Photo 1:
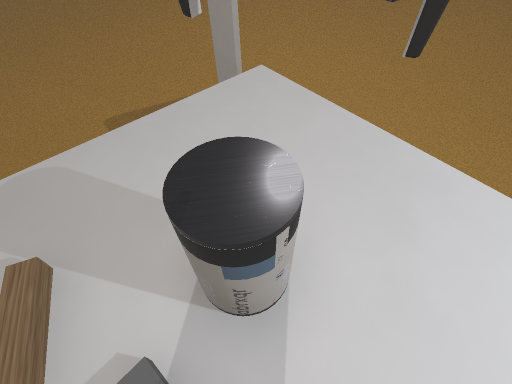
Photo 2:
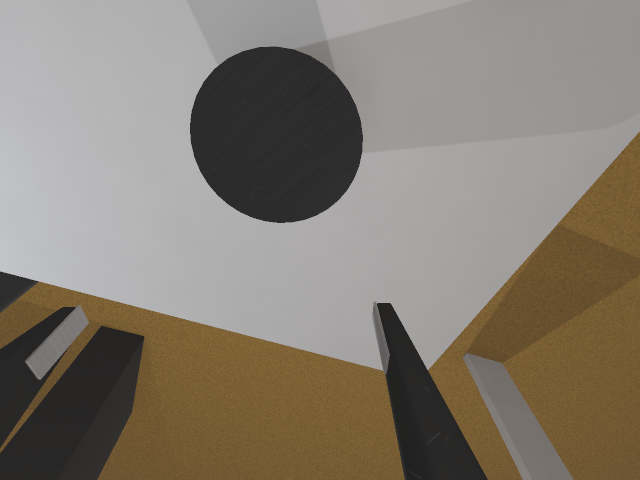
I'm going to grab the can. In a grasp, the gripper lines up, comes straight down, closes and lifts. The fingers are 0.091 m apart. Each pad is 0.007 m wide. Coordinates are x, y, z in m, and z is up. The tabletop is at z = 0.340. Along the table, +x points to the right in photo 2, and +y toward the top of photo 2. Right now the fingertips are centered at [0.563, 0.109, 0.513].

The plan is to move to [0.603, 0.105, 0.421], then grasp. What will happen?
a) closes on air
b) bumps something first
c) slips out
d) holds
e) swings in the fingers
b

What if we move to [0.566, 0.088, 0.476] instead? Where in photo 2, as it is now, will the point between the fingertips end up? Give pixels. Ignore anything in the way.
[264, 289]

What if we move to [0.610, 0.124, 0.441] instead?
[355, 184]

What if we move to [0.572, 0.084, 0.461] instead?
[280, 276]

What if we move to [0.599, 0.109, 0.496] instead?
[341, 278]

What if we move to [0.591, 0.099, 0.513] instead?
[320, 333]

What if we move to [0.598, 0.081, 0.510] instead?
[338, 362]

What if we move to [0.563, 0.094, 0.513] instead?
[236, 344]
